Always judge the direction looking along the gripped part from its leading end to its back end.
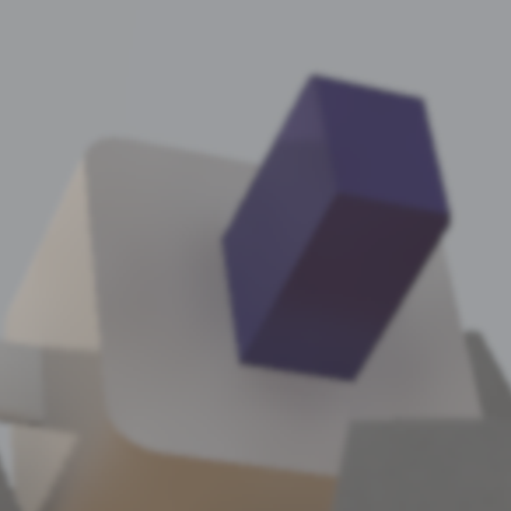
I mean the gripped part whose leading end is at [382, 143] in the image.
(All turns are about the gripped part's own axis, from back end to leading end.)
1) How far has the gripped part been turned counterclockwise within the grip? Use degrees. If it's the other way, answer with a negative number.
-17
